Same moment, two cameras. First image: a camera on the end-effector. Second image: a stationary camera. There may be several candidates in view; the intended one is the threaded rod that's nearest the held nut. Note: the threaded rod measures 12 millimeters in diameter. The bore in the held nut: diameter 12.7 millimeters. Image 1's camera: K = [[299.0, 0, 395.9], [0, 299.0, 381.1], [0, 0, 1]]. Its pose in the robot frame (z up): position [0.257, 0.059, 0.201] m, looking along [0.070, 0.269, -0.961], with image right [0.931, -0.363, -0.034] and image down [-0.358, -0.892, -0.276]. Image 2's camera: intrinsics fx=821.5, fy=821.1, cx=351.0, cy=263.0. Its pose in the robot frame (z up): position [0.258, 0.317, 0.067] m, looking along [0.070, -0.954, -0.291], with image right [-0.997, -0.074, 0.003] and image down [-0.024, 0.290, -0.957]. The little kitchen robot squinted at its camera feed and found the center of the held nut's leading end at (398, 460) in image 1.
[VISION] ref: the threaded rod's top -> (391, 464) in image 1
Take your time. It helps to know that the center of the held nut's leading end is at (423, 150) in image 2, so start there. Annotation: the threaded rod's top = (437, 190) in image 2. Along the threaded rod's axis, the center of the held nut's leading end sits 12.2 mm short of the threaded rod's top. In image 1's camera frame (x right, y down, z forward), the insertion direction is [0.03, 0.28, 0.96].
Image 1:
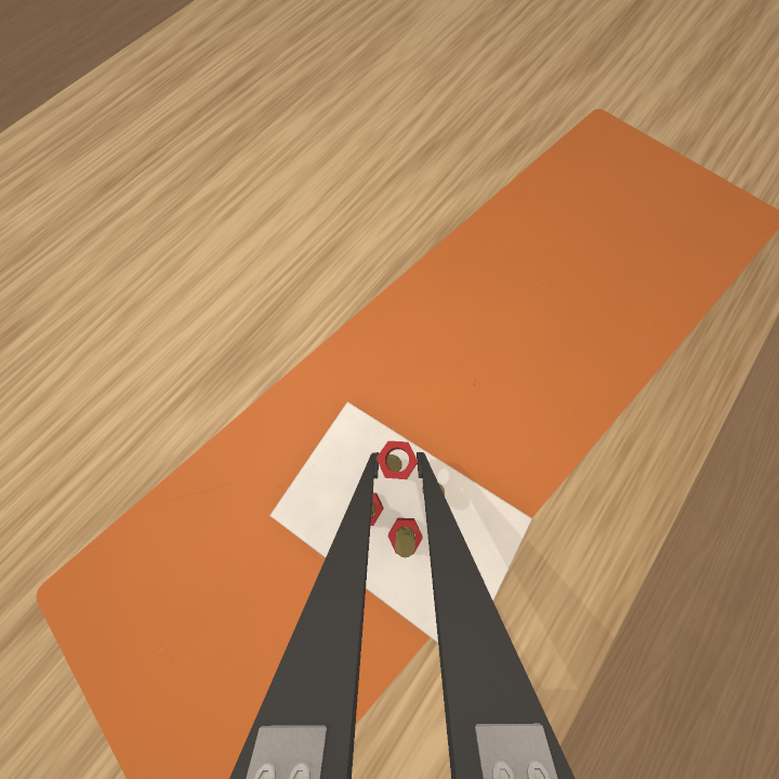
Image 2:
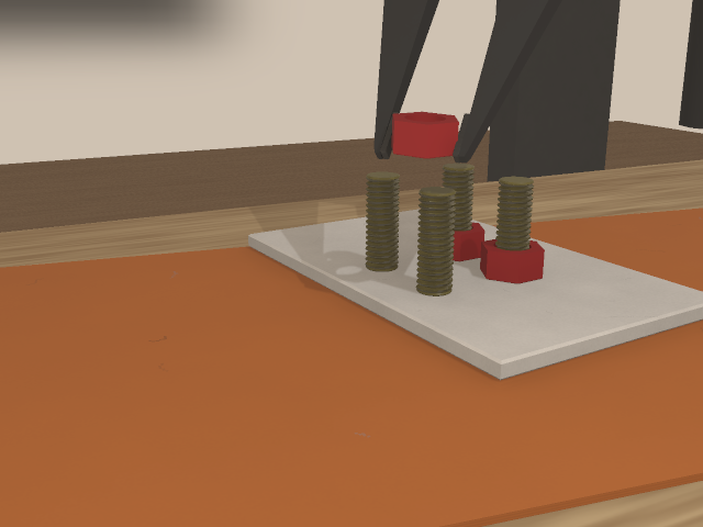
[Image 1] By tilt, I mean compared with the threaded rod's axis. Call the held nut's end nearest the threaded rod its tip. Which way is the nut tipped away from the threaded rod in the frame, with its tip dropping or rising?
dropping
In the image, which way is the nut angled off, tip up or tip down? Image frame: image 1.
Tip down
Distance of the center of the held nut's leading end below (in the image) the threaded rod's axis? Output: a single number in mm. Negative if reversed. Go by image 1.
-1.7
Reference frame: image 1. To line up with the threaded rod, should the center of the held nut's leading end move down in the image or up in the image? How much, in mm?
1.7 mm down
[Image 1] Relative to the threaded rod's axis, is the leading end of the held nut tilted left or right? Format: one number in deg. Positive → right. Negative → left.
3
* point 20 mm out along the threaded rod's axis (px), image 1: (389, 463)
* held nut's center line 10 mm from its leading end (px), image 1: (396, 459)
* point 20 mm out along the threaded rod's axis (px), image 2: (439, 125)
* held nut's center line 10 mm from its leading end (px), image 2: (425, 118)
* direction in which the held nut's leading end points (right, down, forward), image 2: [-0.02, 0.94, 0.35]
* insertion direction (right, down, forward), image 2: [0.00, 0.96, 0.29]
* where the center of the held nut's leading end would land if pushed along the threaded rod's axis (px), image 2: (422, 189)
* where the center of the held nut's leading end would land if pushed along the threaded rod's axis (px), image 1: (398, 461)
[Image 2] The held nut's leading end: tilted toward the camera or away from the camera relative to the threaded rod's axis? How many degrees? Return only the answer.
3° away
